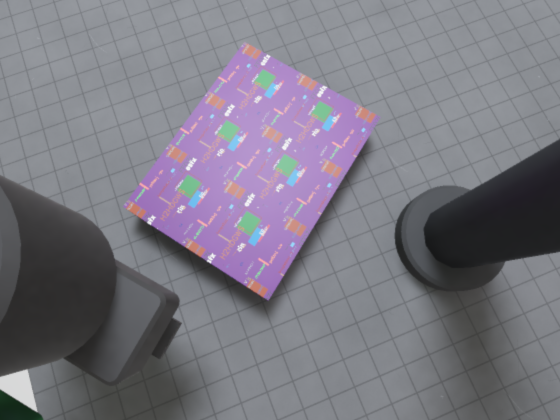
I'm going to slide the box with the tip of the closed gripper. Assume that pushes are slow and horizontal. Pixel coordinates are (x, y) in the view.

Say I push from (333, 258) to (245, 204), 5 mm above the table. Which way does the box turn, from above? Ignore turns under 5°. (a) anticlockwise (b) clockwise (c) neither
b
